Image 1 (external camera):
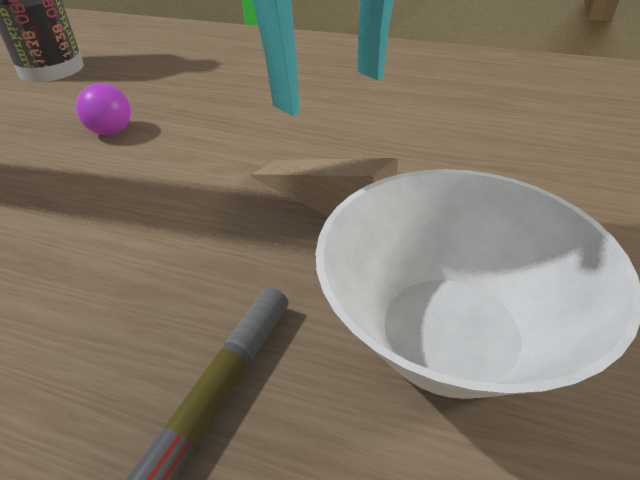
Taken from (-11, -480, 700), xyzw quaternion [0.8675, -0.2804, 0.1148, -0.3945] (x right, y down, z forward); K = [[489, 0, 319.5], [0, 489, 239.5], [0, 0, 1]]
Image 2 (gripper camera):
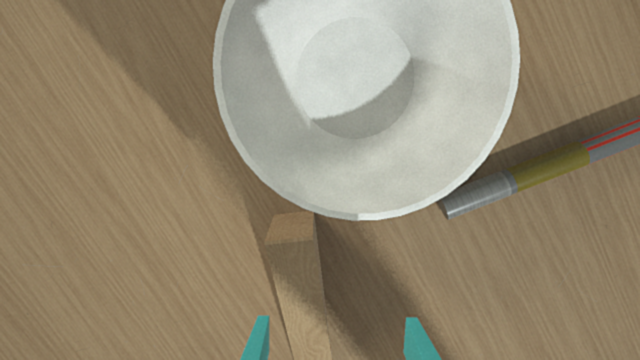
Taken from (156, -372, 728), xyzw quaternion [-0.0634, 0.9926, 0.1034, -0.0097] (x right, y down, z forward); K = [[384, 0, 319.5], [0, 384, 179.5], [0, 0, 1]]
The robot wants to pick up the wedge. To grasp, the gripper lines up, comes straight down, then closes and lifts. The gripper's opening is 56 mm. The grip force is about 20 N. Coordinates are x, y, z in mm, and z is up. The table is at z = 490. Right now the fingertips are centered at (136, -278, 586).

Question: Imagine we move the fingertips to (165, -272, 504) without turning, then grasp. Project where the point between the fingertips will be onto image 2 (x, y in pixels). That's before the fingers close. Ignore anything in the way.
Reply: (282, 259)

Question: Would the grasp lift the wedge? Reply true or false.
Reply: true
